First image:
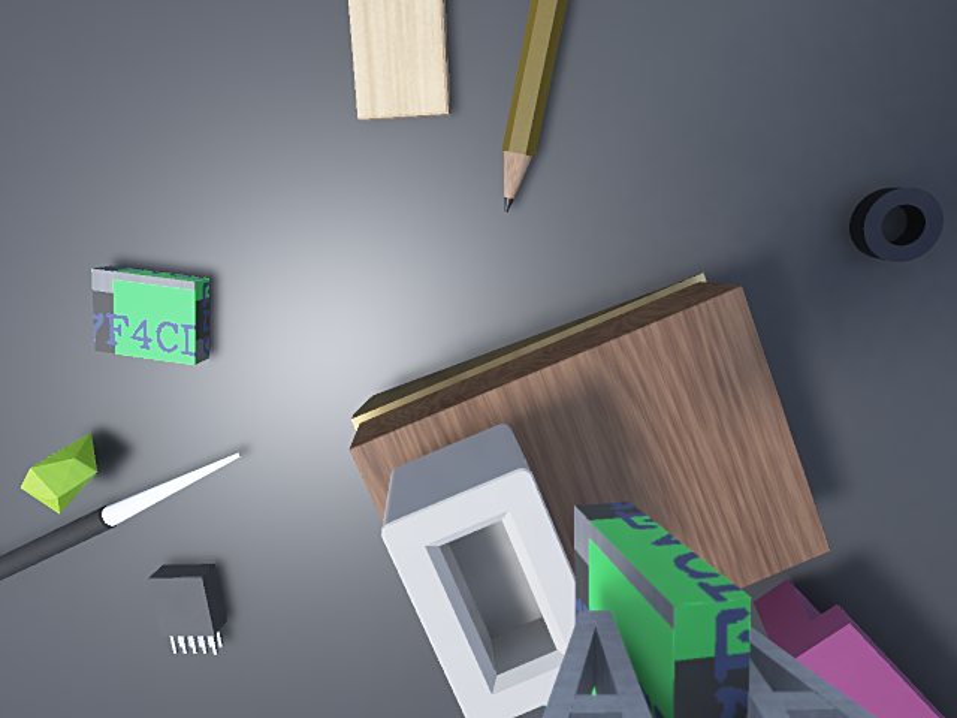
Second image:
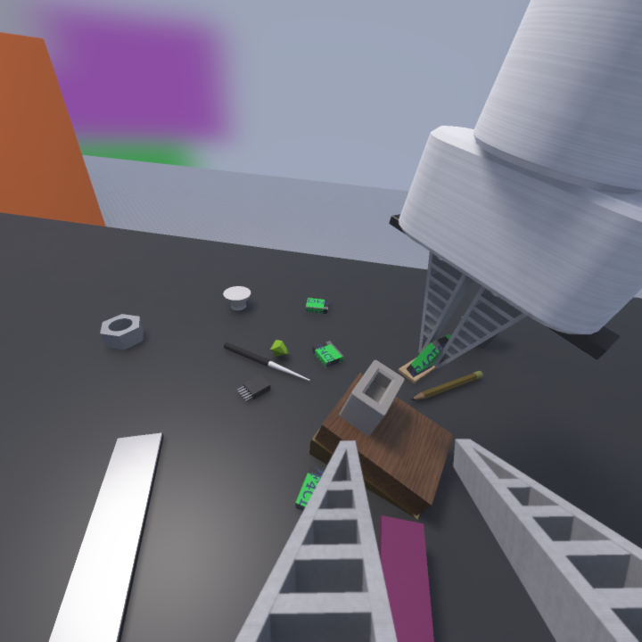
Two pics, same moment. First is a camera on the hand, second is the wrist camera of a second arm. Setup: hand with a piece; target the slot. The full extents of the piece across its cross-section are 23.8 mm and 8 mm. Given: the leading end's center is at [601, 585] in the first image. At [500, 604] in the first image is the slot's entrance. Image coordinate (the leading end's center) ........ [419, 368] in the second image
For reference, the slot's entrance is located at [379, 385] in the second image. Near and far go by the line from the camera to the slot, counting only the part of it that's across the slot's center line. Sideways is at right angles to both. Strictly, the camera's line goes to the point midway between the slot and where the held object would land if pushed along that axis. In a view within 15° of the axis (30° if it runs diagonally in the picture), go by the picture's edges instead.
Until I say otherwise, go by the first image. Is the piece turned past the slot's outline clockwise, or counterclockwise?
clockwise
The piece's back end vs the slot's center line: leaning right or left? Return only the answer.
Right
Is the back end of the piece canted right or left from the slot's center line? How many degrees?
6° right
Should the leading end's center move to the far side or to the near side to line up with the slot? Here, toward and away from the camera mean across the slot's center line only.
Far side
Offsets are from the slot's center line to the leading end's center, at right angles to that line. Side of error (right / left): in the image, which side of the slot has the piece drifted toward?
Right
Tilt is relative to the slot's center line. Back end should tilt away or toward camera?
away
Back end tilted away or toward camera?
toward
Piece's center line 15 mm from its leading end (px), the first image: [644, 638]
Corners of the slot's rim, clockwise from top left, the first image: [439, 550], [503, 524], [559, 656], [497, 682]
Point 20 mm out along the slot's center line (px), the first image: [514, 671]
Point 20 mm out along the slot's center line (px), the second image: [389, 369]
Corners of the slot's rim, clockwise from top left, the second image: [379, 370], [393, 378], [379, 401], [365, 392]
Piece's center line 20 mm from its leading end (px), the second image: [434, 352]
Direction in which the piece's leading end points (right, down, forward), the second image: [-0.36, 0.66, 0.67]
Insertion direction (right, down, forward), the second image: [-0.26, 0.71, 0.66]
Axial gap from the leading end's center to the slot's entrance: 26.7 mm
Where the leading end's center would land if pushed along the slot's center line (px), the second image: [403, 388]
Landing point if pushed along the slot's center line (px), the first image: [564, 514]
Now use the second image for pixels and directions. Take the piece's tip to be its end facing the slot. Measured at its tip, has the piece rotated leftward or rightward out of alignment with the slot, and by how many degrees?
Leftward, 6°
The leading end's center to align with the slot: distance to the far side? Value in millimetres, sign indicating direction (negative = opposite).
-12.4
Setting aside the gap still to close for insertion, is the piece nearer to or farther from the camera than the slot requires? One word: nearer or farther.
farther
